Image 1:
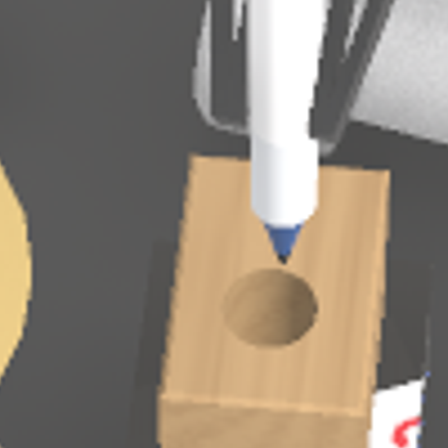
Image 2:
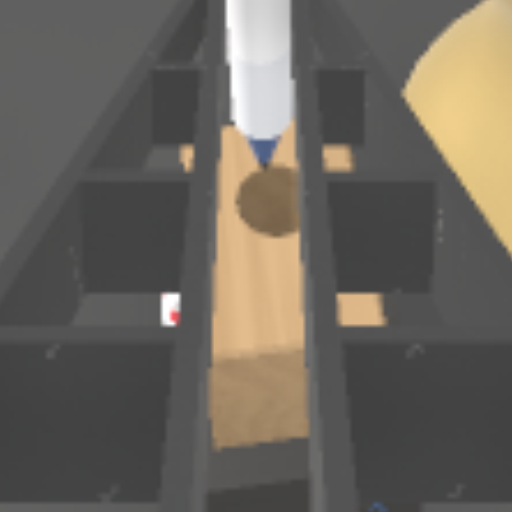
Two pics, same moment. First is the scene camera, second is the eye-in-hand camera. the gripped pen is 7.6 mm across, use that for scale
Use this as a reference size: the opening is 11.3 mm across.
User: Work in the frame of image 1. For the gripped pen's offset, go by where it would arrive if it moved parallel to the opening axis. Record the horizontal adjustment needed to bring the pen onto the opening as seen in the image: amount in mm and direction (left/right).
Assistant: 1.5 mm left
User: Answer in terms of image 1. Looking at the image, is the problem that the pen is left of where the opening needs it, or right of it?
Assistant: It's right of it.
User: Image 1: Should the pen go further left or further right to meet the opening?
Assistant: left
